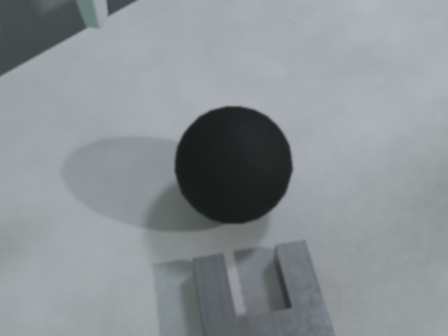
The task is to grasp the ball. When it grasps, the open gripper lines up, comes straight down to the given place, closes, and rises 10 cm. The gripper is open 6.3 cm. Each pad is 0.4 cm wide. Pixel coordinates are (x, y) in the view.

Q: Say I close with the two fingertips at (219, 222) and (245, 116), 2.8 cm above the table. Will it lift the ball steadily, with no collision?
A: Yes.
